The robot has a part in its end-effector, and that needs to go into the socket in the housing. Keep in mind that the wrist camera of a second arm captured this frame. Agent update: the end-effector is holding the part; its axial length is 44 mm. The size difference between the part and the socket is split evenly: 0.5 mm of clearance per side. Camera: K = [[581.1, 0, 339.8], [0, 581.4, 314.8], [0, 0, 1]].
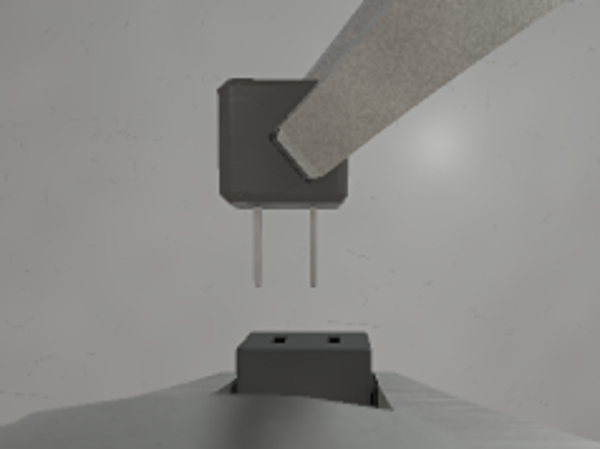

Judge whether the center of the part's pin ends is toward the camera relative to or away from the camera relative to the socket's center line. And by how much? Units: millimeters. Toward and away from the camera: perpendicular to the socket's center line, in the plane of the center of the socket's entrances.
Hard to tell from this view: probably between 6.0 mm toward and 7.0 mm away. A closer look or another angle would help.
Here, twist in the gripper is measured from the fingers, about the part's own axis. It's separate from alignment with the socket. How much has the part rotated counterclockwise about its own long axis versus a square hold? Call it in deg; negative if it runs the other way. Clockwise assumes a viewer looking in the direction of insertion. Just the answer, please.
-17.8
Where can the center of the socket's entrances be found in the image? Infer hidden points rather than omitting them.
(306, 339)
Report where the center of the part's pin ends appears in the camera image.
(285, 286)
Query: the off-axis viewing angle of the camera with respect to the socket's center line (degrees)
79.0 degrees
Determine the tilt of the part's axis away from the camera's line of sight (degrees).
87.1 degrees
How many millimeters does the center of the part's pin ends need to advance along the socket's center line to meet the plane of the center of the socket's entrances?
12.0 mm
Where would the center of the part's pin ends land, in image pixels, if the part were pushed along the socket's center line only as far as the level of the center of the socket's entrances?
(286, 337)
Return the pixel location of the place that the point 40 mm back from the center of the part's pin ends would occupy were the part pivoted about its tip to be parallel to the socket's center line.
(283, 107)
